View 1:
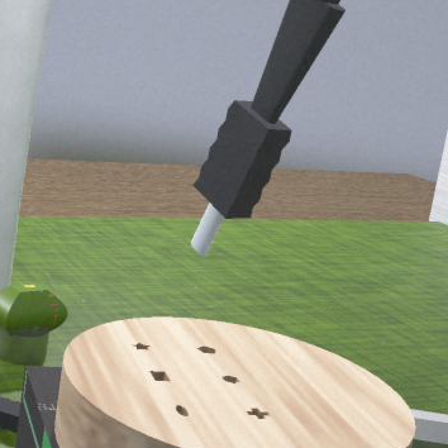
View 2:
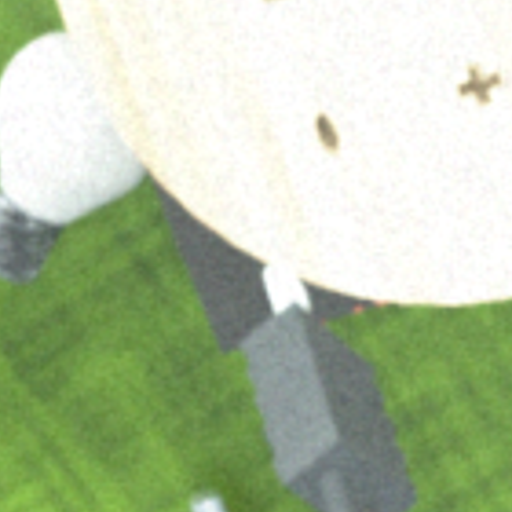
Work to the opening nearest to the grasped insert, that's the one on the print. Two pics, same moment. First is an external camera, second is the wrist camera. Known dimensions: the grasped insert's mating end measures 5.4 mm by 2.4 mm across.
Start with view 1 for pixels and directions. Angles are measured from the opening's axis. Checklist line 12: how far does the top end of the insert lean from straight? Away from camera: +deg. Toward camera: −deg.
-15°
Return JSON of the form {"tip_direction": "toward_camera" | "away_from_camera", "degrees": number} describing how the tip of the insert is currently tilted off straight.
{"tip_direction": "away_from_camera", "degrees": 15}
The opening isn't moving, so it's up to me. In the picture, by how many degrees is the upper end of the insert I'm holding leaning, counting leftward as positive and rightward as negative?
-15°
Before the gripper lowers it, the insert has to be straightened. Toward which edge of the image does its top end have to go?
Left
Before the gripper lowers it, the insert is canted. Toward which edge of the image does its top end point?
Right
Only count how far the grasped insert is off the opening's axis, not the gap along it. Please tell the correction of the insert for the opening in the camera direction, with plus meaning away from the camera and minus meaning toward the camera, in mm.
+4.1 mm
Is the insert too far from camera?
No
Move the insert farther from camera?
Yes
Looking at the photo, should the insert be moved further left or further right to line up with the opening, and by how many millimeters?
Further right, 2.1 mm
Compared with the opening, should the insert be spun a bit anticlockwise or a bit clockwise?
clockwise
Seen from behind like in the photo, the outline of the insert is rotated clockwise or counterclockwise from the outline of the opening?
counterclockwise
